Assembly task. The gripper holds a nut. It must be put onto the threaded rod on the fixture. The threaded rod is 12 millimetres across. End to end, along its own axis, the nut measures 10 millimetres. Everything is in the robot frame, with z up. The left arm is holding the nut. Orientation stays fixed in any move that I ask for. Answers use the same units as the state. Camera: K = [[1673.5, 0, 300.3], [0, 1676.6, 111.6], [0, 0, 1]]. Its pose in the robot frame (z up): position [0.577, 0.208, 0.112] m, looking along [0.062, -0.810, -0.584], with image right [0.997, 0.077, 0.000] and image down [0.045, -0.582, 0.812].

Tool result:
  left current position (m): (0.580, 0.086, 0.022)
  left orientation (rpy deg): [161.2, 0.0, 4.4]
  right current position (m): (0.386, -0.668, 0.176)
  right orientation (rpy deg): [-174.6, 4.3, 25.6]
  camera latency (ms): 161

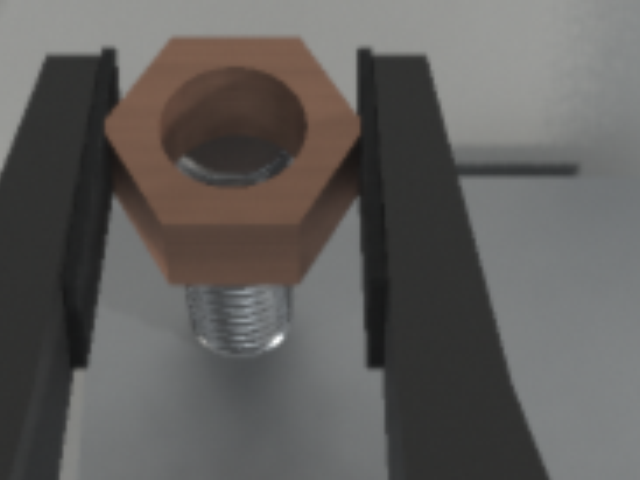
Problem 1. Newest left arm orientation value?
[161.2, 0.0, 4.4]
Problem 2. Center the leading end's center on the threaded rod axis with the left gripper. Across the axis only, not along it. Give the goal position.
(0.579, 0.086, 0.013)
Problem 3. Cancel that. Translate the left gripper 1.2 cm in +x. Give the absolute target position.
(0.592, 0.086, 0.022)
